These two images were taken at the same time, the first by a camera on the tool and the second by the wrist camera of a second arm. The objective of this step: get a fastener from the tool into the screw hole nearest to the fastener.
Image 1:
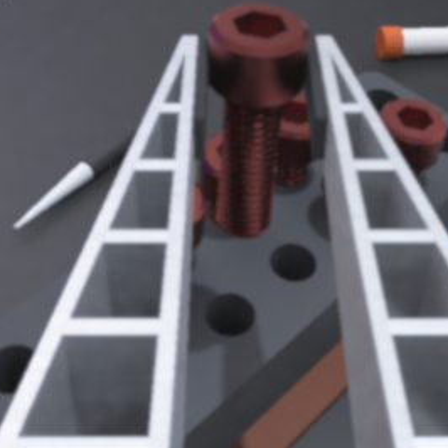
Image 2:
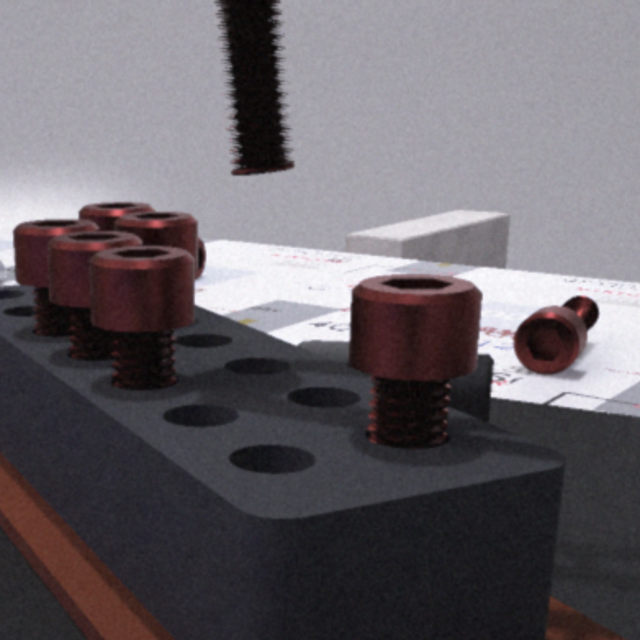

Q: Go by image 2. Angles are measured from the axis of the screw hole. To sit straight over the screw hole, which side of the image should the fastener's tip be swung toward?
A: Left

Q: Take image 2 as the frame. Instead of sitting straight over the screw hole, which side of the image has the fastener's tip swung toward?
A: Right

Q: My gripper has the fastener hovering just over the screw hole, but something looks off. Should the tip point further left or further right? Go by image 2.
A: Further left.
